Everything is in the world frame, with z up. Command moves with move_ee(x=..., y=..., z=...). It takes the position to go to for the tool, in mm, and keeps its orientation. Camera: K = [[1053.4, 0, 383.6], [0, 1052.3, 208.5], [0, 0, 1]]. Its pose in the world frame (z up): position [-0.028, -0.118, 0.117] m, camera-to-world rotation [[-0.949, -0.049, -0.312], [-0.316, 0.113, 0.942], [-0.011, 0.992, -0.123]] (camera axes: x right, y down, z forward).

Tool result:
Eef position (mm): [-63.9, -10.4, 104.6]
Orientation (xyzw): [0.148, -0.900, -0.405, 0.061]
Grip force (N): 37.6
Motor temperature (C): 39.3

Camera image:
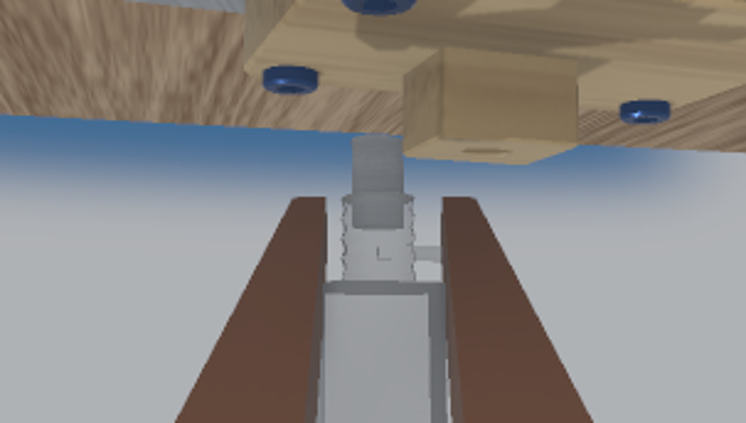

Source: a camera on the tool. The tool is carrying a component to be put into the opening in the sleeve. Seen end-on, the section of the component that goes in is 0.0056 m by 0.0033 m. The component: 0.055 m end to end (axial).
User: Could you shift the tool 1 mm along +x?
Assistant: move_ee(x=-62.9, y=-10.4, z=104.6)
